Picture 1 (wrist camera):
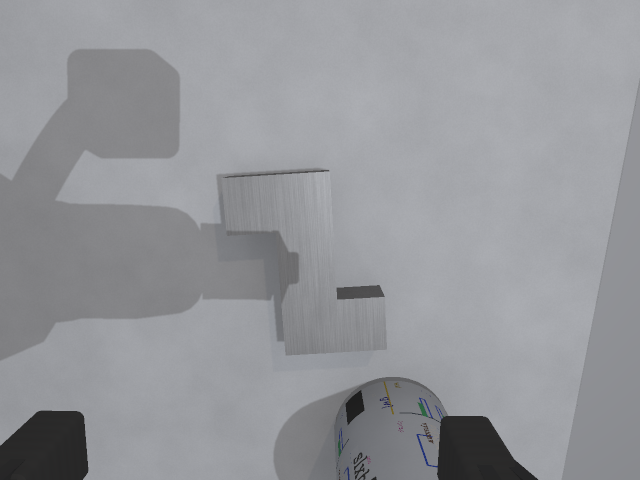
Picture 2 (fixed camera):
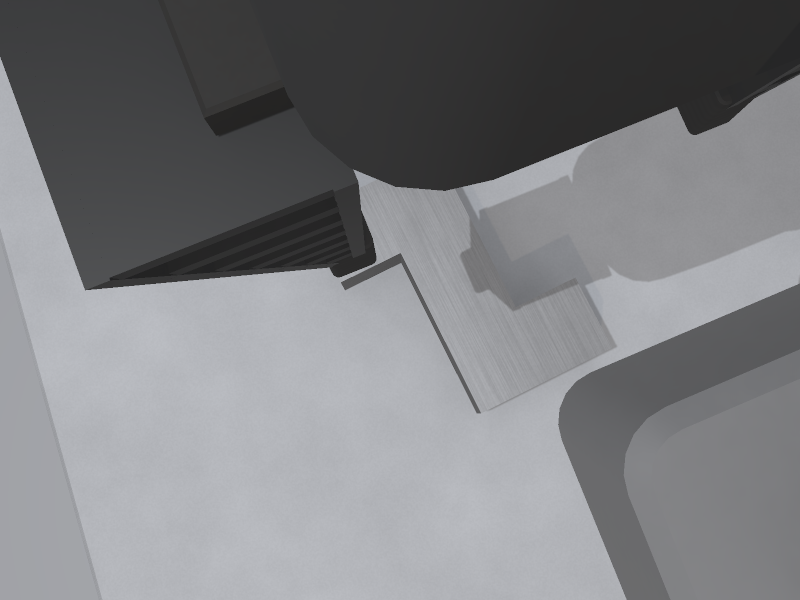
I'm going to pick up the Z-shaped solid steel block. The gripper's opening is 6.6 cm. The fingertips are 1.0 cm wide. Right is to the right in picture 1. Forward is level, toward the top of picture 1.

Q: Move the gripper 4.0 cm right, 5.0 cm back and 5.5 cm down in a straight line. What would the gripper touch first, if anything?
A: Nothing
